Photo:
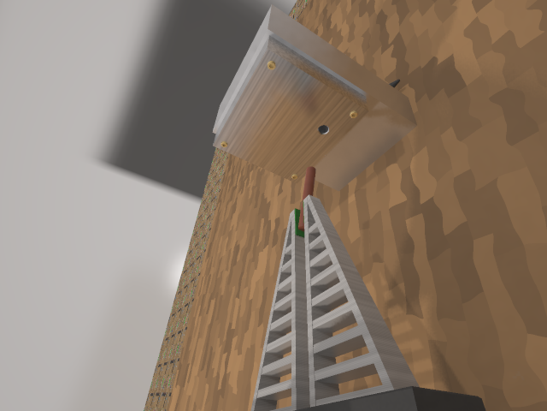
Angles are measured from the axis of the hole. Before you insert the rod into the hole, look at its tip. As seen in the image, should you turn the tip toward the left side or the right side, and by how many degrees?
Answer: The left side, 6 degrees

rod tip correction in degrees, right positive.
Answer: -6

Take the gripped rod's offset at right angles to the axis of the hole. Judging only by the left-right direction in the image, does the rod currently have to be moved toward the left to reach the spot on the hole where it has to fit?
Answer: No

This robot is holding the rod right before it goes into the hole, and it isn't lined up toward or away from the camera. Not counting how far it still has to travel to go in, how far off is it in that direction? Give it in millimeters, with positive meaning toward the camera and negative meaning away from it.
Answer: -4.7 mm

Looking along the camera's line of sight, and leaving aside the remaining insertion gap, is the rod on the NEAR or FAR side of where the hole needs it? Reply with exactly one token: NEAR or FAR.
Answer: FAR

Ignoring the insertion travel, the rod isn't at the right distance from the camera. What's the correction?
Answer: Bring it closer to the camera.

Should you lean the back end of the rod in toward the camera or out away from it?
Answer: toward

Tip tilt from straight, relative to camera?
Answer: 4° toward the camera.

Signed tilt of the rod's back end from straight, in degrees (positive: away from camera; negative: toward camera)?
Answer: +4°
